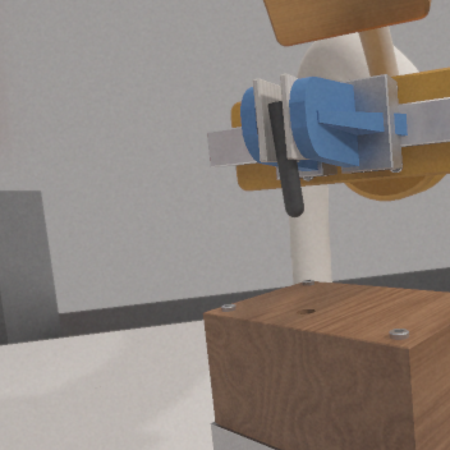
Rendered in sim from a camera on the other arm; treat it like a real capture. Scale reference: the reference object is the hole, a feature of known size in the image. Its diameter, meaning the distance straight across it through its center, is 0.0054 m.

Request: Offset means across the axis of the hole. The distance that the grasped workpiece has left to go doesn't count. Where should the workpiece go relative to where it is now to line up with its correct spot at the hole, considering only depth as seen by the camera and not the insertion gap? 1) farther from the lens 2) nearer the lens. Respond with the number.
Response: 1
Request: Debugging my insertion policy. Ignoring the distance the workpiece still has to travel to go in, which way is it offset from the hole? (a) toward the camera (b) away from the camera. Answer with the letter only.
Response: a
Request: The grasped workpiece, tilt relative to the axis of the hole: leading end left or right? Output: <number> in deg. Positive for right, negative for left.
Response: 4.3
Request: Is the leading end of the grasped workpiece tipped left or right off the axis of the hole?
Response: right
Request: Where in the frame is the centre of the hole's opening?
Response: (306,311)
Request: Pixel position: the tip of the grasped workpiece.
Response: (296,217)
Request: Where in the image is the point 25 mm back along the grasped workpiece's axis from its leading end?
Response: (280,122)
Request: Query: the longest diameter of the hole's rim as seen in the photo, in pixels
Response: 19 px
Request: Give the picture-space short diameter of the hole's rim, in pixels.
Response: 5 px
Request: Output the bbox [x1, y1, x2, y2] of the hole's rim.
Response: [296, 309, 315, 314]
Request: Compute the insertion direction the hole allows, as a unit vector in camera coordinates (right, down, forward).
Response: [0.09, 0.99, 0.11]
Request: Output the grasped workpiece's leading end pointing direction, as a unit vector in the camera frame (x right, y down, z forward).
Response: [0.16, 0.98, 0.08]
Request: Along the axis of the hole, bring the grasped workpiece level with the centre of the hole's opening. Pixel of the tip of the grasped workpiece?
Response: (305,316)
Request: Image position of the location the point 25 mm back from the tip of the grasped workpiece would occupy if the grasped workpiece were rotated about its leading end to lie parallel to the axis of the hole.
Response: (287,120)
